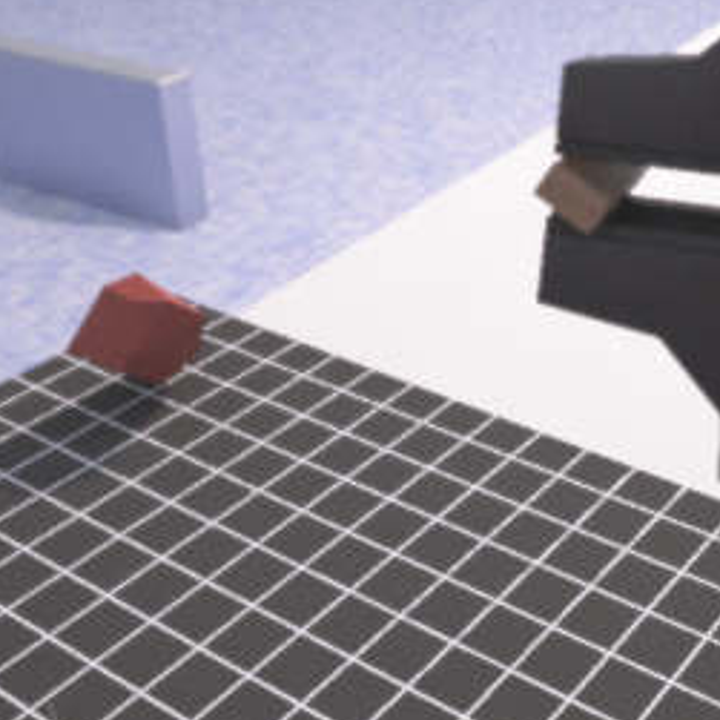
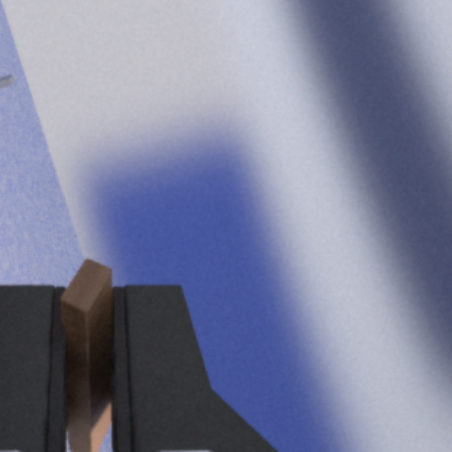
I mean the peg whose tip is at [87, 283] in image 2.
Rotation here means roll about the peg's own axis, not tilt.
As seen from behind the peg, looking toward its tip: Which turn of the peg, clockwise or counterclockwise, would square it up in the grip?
Clockwise

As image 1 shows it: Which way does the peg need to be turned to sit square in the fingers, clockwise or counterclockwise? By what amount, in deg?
28° counterclockwise

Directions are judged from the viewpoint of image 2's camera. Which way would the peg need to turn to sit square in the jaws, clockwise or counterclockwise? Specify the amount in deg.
28° counterclockwise
